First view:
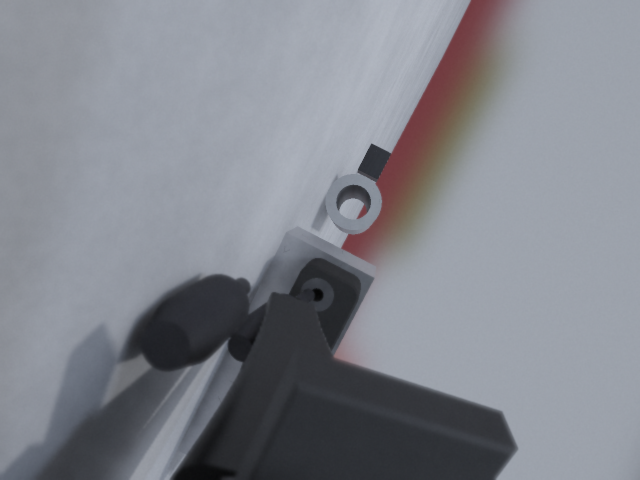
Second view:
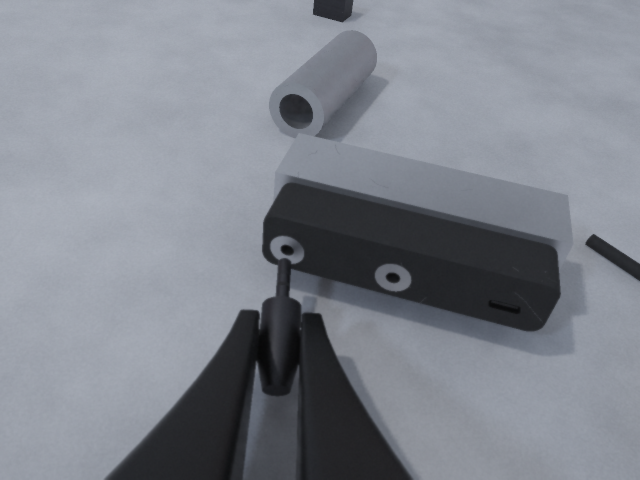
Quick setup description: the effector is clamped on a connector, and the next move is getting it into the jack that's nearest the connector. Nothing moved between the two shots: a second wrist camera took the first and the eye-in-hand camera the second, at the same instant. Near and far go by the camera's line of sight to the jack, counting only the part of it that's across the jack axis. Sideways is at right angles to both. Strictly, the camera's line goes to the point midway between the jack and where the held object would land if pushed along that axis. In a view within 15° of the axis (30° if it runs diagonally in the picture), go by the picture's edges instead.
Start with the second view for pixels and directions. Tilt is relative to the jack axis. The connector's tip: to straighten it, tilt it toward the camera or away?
Away, by 7°.

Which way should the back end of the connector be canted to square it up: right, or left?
It should be canted left.

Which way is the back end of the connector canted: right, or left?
It's canted right.

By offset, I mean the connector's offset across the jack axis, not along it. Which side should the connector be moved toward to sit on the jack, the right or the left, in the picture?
left

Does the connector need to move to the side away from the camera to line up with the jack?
No

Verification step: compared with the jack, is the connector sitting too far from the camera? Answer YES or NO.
YES

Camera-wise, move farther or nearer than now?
Nearer
